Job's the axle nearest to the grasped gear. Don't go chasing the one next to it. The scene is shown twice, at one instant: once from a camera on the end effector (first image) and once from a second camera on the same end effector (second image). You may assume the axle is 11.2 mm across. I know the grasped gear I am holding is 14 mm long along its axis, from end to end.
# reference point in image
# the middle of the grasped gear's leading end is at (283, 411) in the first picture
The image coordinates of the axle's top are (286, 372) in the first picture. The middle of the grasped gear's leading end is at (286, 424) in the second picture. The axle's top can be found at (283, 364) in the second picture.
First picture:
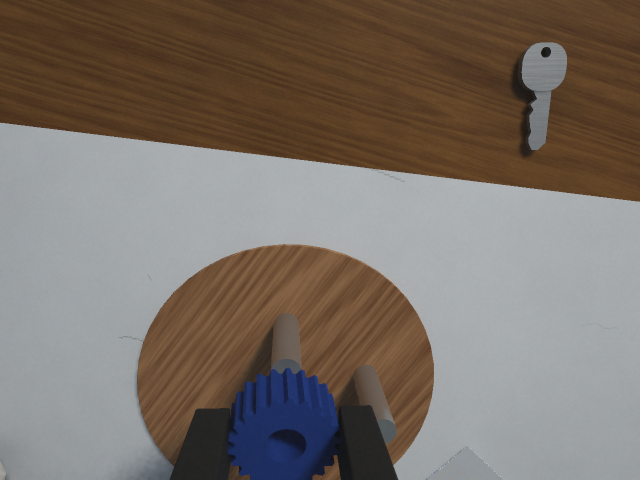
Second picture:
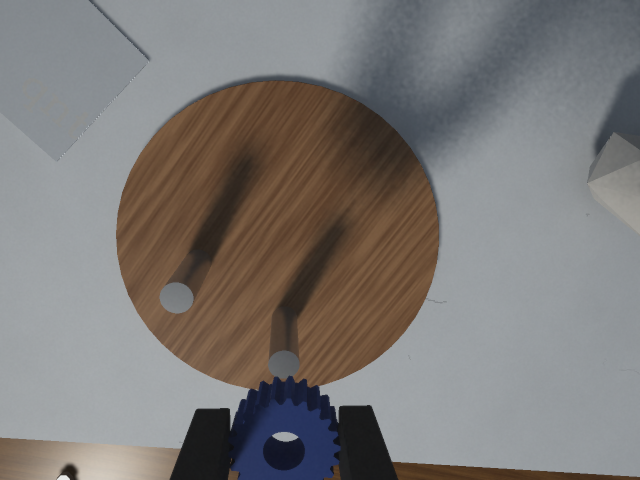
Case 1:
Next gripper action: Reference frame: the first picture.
Tilt the grasped gear's back end 2° left and 5° to the near side, pivoting on its leading end. Shift the grasped gear 0.8 mm right and 3.8 mm to the far side. Then slide it straight on.
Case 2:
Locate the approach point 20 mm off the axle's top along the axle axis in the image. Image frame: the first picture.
(286, 406)
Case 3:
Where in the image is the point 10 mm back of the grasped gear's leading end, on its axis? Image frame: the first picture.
(284, 436)
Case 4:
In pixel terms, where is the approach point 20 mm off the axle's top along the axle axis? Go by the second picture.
(283, 397)
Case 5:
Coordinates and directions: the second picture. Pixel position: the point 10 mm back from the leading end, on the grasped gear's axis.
(284, 443)
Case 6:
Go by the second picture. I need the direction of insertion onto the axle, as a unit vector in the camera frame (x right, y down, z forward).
[-0.07, -0.26, 0.96]
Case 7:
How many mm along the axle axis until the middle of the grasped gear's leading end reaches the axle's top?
28.3 mm
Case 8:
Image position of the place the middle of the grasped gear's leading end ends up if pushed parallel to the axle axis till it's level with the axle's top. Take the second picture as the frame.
(286, 374)
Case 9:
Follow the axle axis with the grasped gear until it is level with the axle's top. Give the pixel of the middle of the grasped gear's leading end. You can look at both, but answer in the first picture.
(284, 363)
